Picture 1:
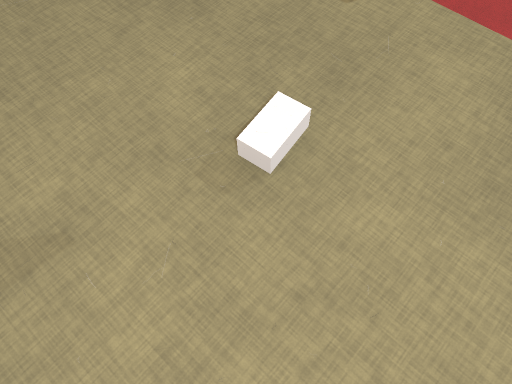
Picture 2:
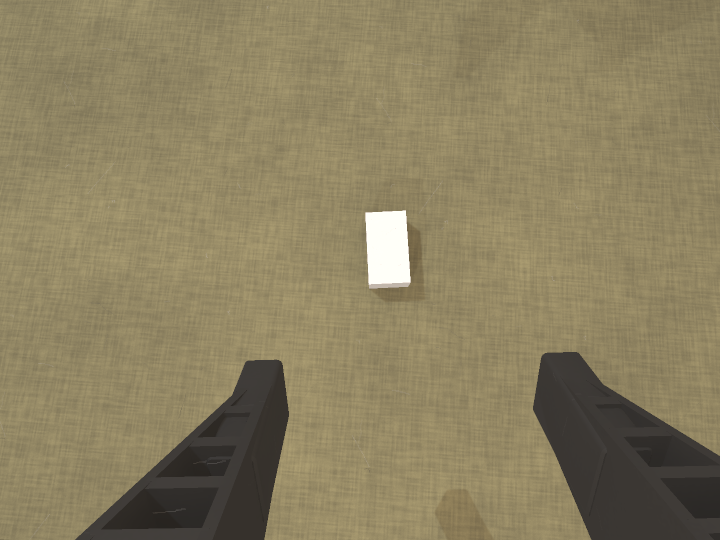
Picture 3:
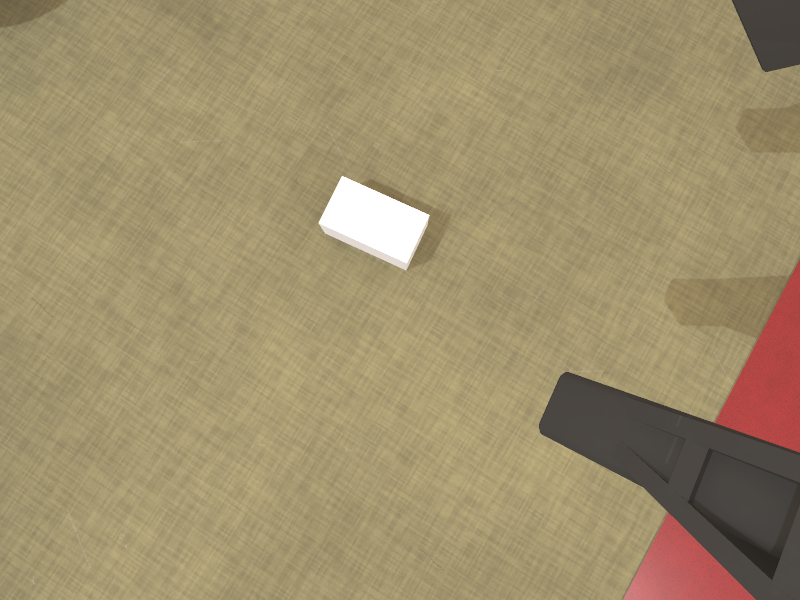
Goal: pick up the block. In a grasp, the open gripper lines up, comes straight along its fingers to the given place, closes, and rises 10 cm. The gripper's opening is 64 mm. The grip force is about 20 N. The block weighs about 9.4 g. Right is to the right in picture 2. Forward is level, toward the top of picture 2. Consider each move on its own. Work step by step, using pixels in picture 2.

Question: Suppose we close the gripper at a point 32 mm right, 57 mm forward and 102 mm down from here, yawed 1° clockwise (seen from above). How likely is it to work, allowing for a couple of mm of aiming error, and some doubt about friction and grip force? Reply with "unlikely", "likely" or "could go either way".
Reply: Open fingertips: (390, 256) and (517, 255)
Their height above the table: 5 mm
Way in: a finger hits the block at (373, 283).
Answer: unlikely

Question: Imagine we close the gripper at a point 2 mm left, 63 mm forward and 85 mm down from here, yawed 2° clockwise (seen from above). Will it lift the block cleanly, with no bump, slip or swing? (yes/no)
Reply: Open fingertips: (319, 235) and (454, 235)
Their height above the table: 21 mm
Way in: clear.
Between the pads: nothing. They close 2 mm short of it.
Answer: no
